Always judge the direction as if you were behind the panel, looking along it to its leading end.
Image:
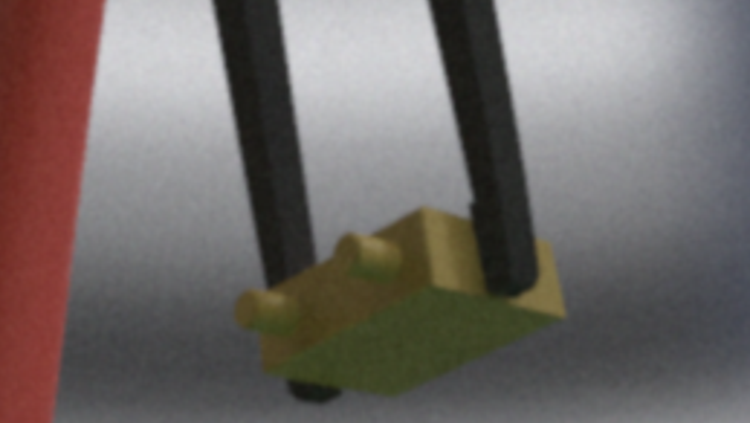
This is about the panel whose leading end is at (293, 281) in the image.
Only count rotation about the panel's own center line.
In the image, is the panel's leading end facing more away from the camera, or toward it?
Toward
